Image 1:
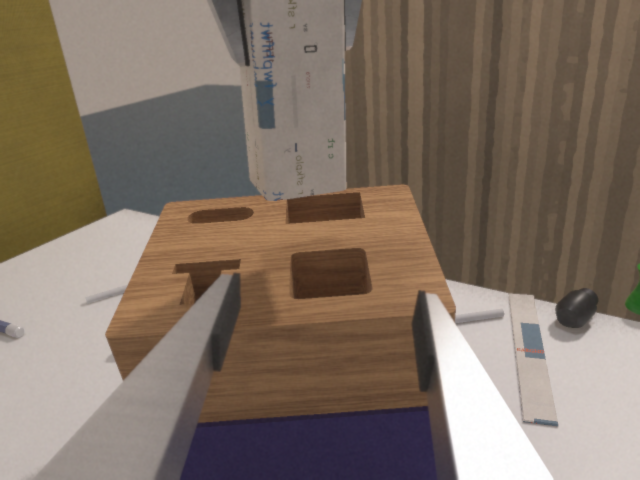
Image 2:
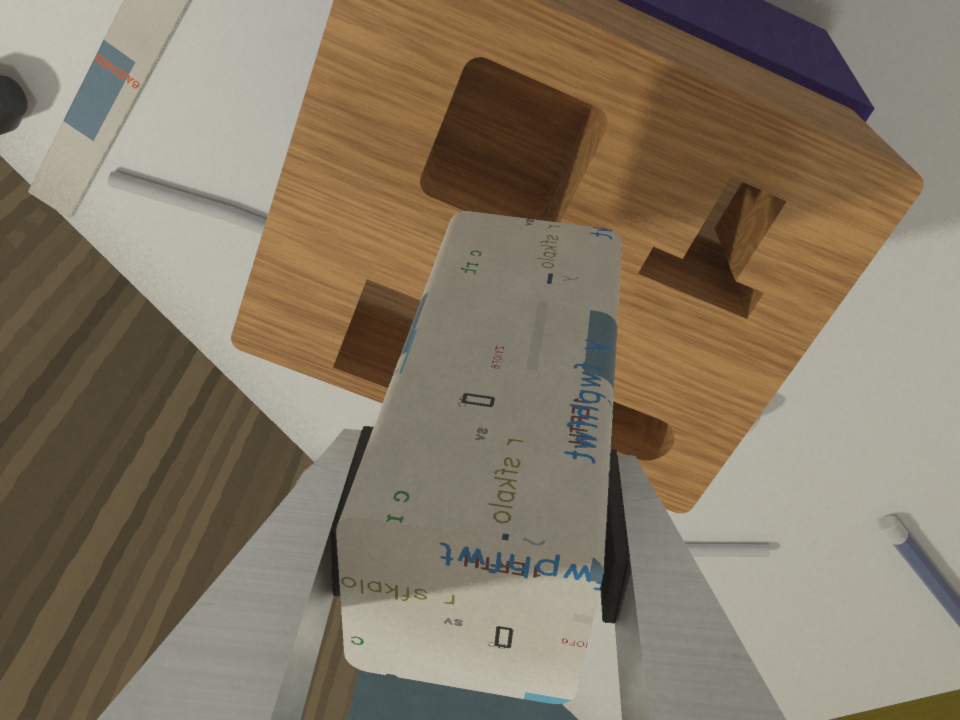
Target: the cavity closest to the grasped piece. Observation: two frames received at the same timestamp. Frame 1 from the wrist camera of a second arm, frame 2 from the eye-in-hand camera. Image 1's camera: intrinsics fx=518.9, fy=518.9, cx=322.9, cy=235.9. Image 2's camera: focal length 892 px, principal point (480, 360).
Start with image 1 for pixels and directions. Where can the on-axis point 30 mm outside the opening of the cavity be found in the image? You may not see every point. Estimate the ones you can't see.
(324, 212)
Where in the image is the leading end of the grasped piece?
(296, 183)
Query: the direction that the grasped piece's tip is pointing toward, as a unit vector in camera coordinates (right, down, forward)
[0.03, 0.91, 0.41]
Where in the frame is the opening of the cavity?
(329, 271)
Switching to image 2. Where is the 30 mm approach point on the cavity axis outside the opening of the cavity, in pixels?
(506, 202)
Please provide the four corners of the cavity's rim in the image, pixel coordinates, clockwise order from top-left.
(470, 51), (614, 114), (548, 245), (415, 190)
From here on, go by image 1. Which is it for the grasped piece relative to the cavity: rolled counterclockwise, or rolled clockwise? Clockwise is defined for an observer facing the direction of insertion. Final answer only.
counterclockwise
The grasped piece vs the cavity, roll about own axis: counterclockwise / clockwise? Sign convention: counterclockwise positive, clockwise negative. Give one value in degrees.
18.5
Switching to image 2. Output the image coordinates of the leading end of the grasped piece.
(528, 292)
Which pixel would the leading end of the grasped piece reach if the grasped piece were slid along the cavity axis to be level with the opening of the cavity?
(531, 221)
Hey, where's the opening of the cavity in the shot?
(511, 153)
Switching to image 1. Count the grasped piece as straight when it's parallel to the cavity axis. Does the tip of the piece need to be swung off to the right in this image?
Yes.
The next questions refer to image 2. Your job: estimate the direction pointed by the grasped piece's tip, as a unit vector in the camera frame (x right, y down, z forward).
[0.15, -0.61, 0.78]
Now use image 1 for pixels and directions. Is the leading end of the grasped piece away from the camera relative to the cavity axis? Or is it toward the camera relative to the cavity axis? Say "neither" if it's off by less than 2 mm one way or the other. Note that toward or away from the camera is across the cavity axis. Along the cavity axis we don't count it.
away
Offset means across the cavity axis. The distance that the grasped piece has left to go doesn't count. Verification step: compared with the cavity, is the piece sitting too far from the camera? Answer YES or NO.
YES
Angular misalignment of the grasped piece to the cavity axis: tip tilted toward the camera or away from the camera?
toward
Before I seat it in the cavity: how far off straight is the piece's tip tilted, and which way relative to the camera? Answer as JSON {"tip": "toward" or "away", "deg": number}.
{"tip": "toward", "deg": 7.9}
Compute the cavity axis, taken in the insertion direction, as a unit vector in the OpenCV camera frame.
[0.07, 0.85, 0.53]
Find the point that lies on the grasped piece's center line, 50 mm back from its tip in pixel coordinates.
(289, 58)
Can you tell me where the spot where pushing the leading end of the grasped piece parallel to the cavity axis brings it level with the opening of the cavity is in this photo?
(304, 256)
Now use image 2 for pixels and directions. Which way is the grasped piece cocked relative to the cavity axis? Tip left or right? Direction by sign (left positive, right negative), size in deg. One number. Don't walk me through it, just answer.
-4.9
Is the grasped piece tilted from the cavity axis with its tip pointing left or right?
right
